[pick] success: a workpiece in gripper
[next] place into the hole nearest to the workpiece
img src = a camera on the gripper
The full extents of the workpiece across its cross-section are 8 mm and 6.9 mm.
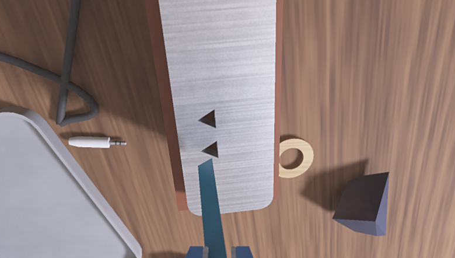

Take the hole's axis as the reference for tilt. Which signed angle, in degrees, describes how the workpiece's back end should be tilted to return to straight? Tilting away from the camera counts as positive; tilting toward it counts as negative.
-6°
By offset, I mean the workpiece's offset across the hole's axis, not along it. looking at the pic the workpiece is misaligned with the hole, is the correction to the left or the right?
to the right
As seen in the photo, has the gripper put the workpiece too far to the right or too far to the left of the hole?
It has put it too far to the left.
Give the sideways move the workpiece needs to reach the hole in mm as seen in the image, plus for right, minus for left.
+3.2 mm
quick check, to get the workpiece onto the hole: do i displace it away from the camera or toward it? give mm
toward the camera, 2.2 mm
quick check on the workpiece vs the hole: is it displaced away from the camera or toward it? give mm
away from the camera, 2.2 mm
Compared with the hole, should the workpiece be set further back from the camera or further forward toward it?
Further forward
